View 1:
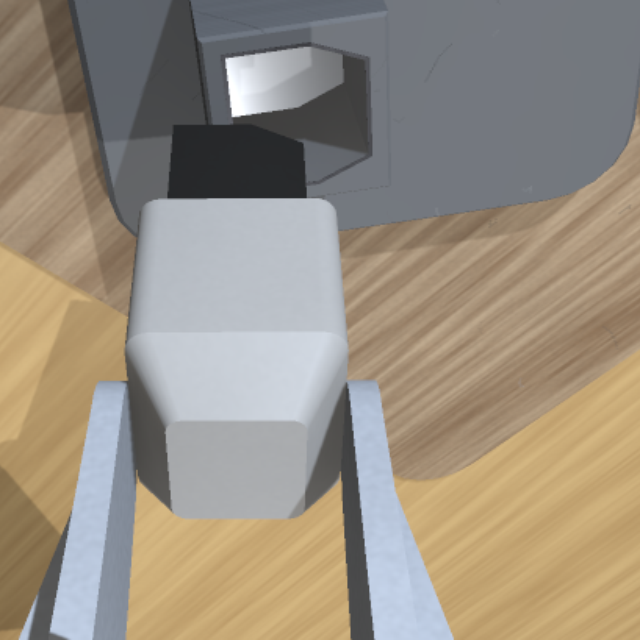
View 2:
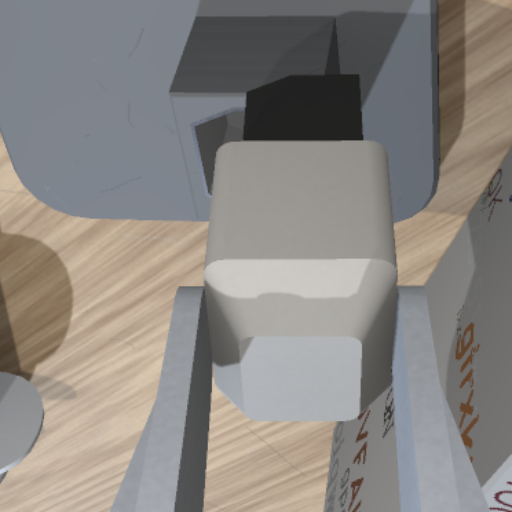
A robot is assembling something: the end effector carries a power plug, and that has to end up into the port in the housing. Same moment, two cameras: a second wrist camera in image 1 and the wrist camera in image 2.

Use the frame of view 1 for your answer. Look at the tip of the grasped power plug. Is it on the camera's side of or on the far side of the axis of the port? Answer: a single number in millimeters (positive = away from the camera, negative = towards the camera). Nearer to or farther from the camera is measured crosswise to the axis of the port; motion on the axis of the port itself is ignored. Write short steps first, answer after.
View 1: tip at (239, 185), port at (300, 118)
View 2: tip at (303, 127), port at (254, 161)
Let g be the gap along the axis, d the offset away from view 1's camera, and s the offset to the right in view 1
s ≈ -8.0 mm
In view 1 it looks 5.3 mm out along the axis: 0.58 g + 0.81 d + 0.04 s = 5.3
In view 2 it looks -5.6 mm out along the axis: 0.69 g - 0.67 d + 0.29 s = -5.6
Solving: g = 1.2 mm, d = 6.1 mm
Final answer: 6.1

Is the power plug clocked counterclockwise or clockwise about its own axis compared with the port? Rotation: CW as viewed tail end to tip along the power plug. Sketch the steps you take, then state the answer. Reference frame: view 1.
Across its tip, its midline runs from (177, 185) to (302, 185)
Matched to the port, that would run from (177, 189) to (302, 181)
So it's rolled about 5° clockwise
Final answer: clockwise

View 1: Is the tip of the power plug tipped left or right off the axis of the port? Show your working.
Tip at (239, 185)
30 mm back along its center line: (237, 392)
If it were straight, that would be at (278, 386)
The difference has a component of 41.1 px left
At about 11.09 px/mm, that's 41.1 / 11.09 = 3.7 mm
Its tail end leans asin(3.7 / 30) = 7° that way, so its tip points right
Final answer: right
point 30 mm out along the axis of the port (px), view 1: (353, 310)
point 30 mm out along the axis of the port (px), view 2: (210, 343)
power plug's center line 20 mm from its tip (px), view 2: (302, 241)
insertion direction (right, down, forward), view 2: [0.13, -0.66, 0.74]
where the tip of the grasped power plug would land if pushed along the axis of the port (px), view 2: (304, 122)
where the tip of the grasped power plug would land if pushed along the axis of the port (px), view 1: (238, 179)
